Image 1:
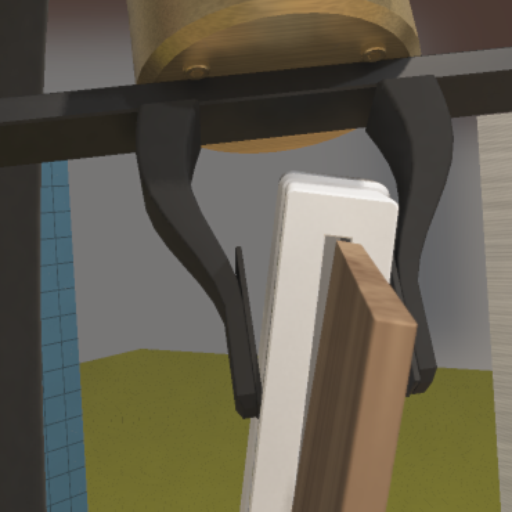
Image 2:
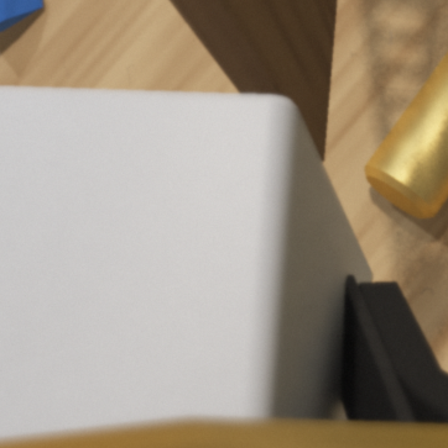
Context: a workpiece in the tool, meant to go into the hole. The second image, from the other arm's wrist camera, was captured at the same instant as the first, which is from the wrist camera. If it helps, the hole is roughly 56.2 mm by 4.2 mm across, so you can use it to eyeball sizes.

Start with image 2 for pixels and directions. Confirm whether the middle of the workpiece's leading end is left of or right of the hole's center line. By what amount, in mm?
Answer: 0.1 mm right
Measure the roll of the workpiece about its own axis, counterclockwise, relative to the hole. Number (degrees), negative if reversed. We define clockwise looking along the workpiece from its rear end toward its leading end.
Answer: -3
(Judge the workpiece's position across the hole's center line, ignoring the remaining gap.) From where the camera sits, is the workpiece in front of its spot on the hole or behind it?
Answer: in front
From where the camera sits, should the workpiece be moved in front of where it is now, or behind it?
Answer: behind
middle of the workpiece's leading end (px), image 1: [318, 422]
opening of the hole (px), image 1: [317, 408]
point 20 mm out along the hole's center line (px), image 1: [322, 446]
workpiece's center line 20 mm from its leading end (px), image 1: [323, 466]
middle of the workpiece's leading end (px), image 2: [253, 85]
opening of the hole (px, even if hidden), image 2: [241, 212]
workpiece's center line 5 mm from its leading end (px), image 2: [258, 26]
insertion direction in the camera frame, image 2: [-0.08, 1.00, -0.05]
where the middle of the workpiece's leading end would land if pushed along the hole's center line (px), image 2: [242, 210]
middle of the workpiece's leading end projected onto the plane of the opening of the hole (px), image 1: [316, 403]
